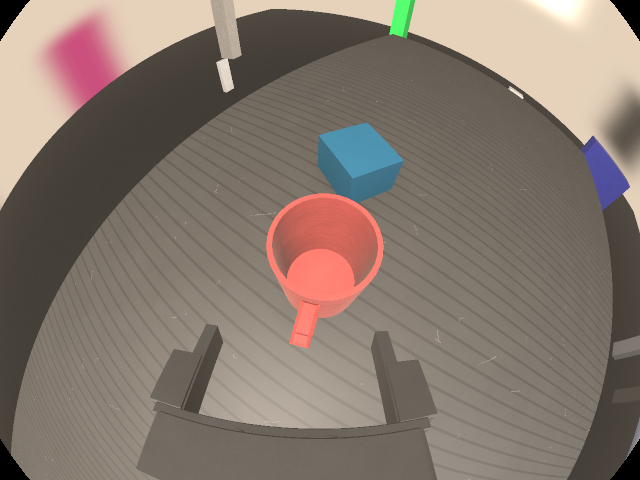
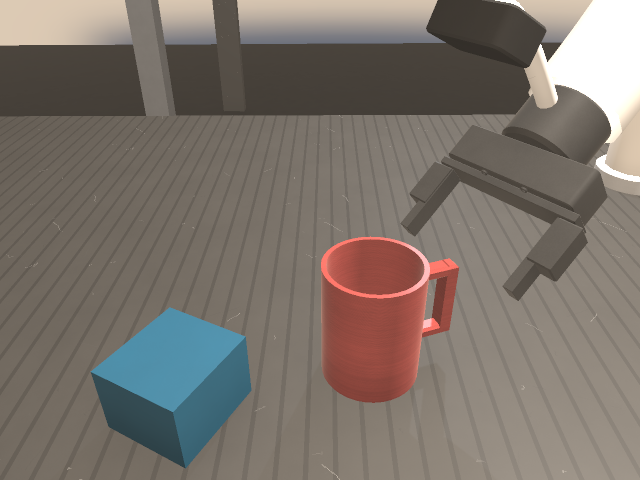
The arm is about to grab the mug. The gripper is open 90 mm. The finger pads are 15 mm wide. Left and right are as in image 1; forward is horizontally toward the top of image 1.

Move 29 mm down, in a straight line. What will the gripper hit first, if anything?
Nothing

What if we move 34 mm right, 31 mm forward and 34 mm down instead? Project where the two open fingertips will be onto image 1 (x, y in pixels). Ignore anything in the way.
[284, 298] and [401, 298]

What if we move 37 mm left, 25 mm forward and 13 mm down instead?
[184, 294] and [310, 303]
